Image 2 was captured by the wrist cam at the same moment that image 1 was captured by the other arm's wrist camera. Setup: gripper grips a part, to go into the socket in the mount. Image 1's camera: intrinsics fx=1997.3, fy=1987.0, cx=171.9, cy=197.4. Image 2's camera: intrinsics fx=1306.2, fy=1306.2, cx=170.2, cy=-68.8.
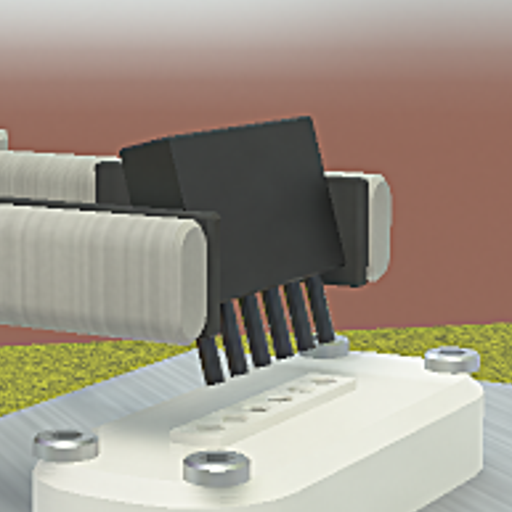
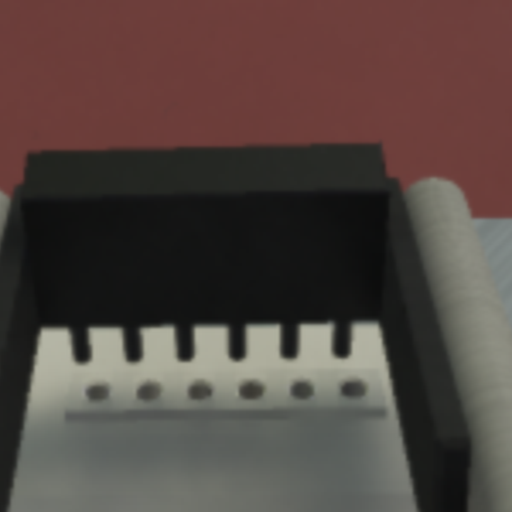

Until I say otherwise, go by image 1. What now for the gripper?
Tilt the part's top 13 deg to the right and 8 deg nearer to the camera, pivoting on its bottom. Shift the part 0.06 cm to the left and 0.11 cm nearer to the camera. Then guide it straight in.
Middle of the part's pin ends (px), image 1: (274, 362)
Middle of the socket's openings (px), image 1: (268, 403)
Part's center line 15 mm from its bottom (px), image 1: (242, 225)
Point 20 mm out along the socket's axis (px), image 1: (269, 218)
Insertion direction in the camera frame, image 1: [0.00, 0.99, 0.13]
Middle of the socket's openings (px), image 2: (224, 389)
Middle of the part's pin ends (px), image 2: (211, 353)
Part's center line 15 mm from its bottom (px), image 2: (207, 250)
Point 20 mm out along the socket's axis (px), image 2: (220, 214)
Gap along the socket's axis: 0.43 cm
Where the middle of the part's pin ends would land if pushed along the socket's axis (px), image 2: (212, 389)
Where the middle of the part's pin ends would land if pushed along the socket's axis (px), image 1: (274, 400)
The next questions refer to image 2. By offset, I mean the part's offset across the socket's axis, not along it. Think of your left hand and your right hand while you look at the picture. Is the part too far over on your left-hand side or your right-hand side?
It's too far over on the left-hand side.
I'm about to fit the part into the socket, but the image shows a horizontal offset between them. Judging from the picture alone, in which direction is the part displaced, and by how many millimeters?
Left, 1.2 mm.
